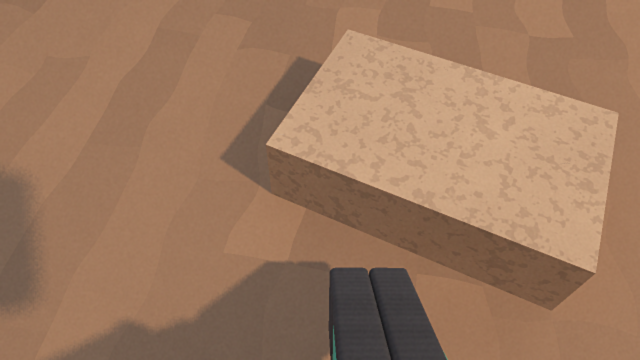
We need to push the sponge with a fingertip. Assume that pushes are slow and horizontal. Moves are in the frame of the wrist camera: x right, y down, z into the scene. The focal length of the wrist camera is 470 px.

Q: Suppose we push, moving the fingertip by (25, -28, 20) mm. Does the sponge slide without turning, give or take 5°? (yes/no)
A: no

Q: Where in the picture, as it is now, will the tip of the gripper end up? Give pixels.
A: (444, 188)

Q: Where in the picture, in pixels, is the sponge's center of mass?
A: (438, 154)

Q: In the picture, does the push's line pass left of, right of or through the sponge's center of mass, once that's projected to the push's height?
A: Right of it
